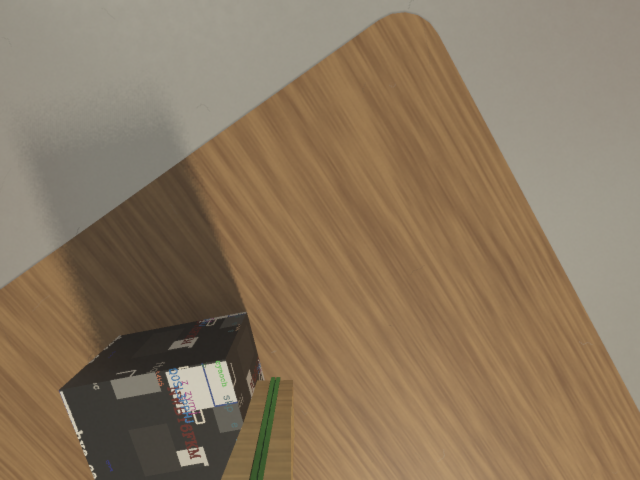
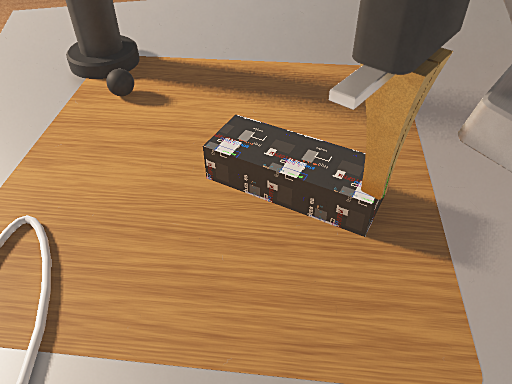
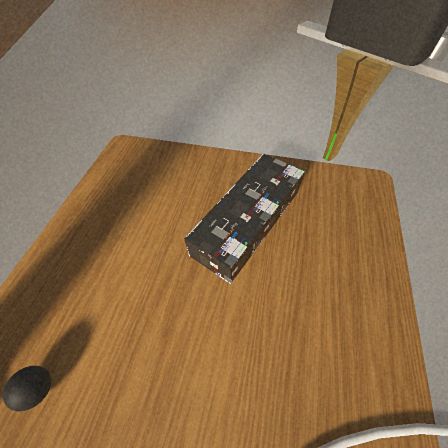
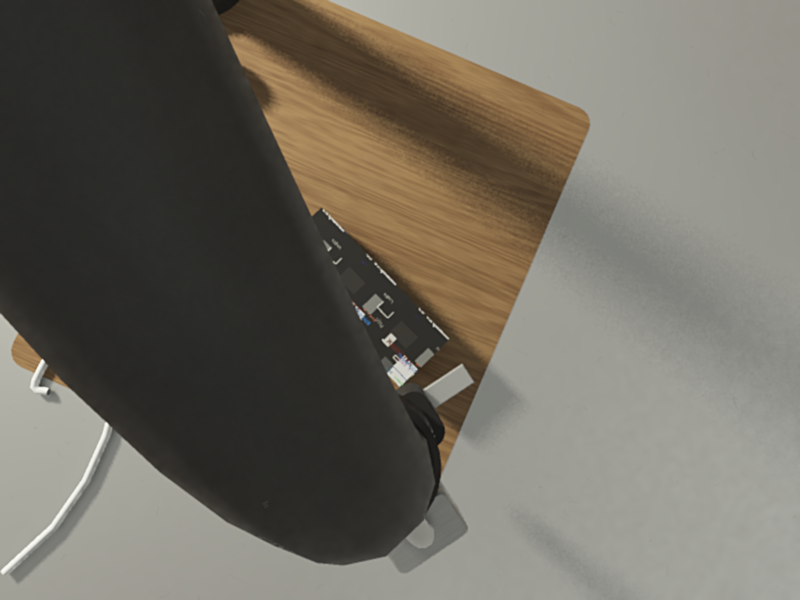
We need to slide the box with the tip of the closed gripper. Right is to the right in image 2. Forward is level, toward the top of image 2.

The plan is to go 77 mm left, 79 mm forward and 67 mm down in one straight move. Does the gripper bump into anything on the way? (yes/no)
yes
